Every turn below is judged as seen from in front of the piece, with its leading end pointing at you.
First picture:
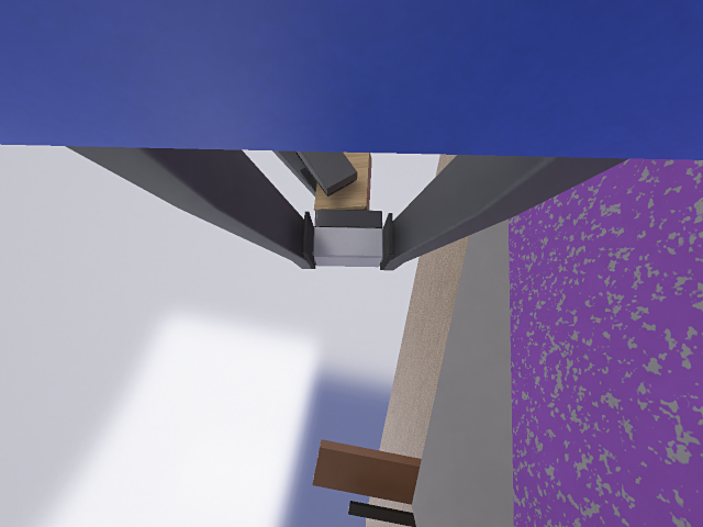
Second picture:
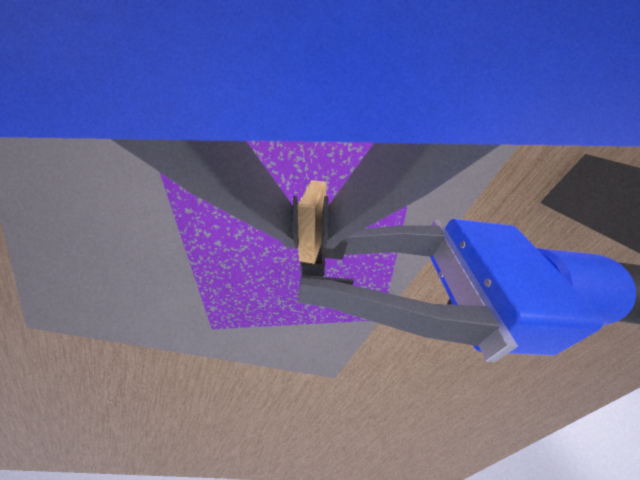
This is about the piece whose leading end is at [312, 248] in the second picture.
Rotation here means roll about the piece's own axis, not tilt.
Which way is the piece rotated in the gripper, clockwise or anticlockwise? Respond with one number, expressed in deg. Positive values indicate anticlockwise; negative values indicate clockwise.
14
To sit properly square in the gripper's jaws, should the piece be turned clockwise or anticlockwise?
clockwise
